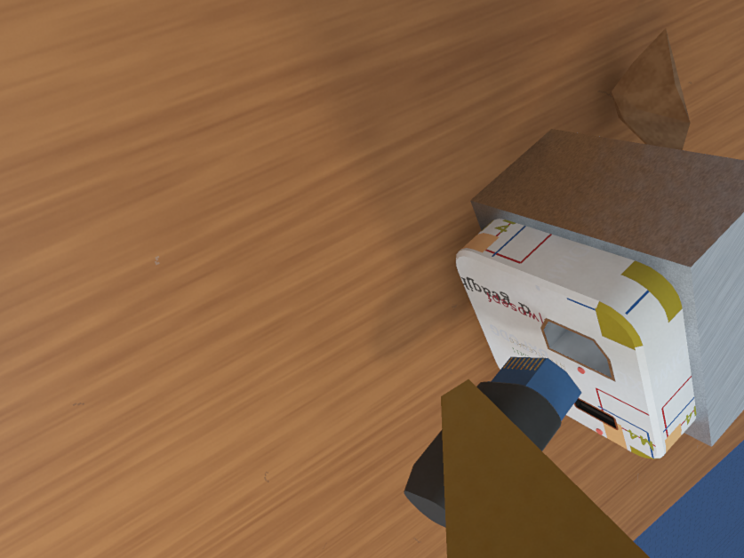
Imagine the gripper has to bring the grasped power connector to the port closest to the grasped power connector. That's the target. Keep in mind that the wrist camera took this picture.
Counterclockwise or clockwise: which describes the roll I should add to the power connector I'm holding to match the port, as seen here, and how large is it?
Clockwise, 23°.
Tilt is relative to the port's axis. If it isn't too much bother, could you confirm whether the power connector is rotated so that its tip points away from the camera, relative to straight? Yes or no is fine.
Yes
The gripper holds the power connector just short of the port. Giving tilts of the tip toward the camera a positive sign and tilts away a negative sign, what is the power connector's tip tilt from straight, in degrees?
-4°
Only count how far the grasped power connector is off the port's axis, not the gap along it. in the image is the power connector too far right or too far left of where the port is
too far left
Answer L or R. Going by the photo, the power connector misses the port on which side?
L
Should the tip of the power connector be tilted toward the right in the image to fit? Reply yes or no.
yes
